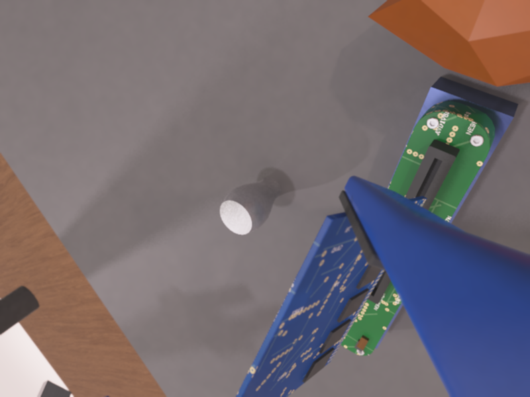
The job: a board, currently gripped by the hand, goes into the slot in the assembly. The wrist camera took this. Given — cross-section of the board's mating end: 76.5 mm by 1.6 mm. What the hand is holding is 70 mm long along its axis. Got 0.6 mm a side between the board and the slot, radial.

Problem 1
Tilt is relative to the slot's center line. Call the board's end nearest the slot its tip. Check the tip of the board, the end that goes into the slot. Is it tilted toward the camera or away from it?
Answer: Away from it

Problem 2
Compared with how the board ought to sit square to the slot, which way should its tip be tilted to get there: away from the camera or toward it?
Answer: Toward it

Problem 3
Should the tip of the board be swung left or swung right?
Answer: It should be swung left.

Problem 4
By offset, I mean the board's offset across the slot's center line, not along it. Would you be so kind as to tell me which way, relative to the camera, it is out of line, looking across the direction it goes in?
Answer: Away from the camera

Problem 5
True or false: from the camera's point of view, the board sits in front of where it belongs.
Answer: False

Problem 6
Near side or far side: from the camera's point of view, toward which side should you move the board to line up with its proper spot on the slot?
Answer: Near side
